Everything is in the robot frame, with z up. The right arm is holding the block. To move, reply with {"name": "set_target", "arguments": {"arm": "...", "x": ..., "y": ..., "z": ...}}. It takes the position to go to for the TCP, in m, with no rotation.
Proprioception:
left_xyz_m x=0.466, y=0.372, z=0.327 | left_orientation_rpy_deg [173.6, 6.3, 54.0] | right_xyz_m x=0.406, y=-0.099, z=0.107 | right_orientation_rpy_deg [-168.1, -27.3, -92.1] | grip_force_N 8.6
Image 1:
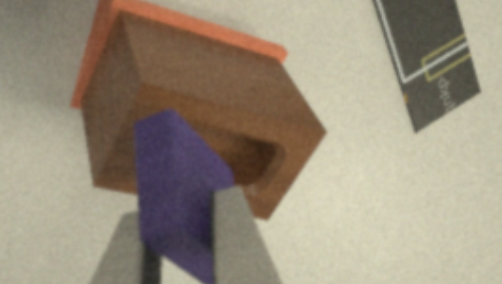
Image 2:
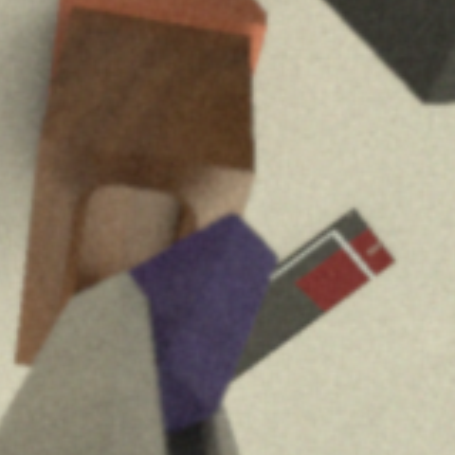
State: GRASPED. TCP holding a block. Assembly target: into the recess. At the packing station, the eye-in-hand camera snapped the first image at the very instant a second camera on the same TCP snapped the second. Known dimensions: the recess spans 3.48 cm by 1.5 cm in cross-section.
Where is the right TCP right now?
x=0.406, y=-0.099, z=0.107
